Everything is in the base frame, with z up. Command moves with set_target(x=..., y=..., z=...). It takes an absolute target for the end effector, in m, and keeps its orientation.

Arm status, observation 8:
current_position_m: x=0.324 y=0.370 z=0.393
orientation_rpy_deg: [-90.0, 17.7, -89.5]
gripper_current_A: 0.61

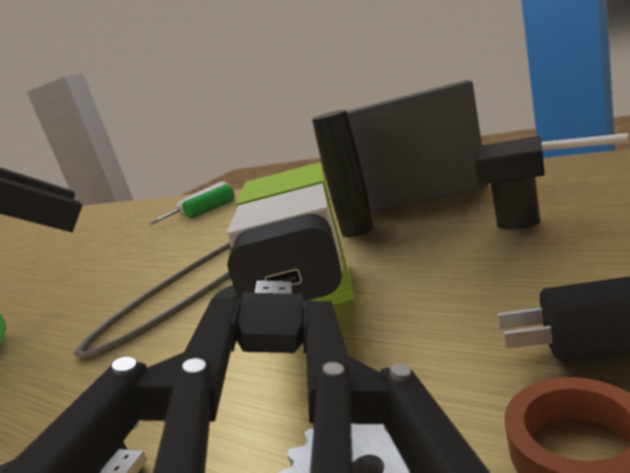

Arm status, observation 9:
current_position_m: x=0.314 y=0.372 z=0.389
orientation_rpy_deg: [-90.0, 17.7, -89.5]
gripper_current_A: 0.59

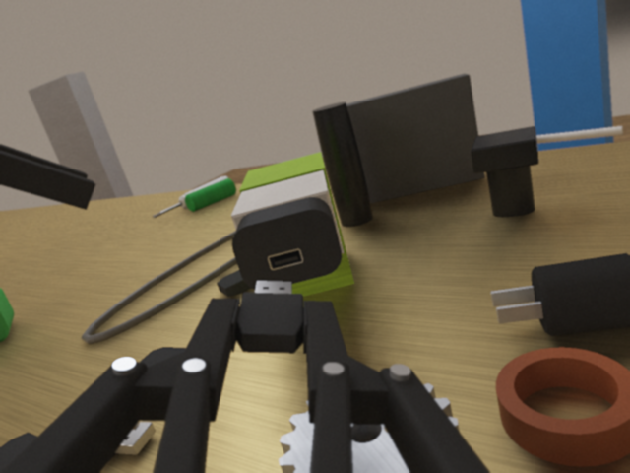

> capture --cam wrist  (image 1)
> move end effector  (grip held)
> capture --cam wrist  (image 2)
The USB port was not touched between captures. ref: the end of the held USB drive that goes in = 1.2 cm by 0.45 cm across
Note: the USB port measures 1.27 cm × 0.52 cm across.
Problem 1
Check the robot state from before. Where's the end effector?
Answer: x=0.314 y=0.372 z=0.389

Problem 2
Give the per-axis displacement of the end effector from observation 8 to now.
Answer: x=-0.010 y=0.002 z=-0.004

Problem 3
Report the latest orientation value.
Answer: [-90.0, 17.7, -89.5]
